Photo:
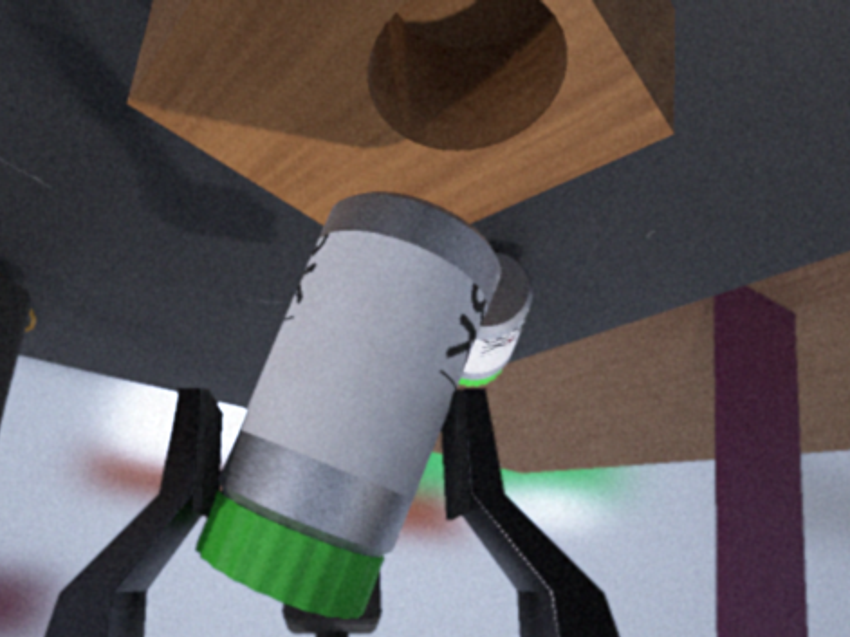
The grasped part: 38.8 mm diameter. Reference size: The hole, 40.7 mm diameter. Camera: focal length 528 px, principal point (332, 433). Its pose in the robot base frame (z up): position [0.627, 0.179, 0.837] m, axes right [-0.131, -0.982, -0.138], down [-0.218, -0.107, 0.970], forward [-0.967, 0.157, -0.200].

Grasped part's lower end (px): (415, 243)
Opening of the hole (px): (462, 80)
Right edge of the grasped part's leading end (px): (493, 267)
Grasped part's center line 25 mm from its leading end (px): (372, 348)
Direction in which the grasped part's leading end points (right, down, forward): [0.38, -0.92, 0.07]
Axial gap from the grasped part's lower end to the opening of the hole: 3.3 cm
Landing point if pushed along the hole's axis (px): (430, 112)
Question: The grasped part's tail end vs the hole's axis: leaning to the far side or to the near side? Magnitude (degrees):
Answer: 5° to the far side
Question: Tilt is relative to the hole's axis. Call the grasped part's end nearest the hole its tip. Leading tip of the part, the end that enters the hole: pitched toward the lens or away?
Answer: Toward the lens
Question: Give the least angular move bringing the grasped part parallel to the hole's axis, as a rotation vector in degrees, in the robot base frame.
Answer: [15, 5, 0]
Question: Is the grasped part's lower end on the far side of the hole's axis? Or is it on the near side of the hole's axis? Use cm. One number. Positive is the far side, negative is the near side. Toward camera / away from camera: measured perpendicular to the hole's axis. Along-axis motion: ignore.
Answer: +0.9
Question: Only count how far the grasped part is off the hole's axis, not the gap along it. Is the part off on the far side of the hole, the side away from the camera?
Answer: Yes
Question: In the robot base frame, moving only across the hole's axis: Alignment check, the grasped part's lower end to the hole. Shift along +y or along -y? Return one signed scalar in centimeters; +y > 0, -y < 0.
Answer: -0.6
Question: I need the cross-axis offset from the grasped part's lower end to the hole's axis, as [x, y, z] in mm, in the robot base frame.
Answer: [8.6, -6.2, 0.0]
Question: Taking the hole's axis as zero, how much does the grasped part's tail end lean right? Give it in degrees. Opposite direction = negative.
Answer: -15
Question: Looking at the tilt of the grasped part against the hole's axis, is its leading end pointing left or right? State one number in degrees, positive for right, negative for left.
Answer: +15
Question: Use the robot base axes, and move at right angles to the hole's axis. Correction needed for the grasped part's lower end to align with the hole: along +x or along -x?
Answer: +x
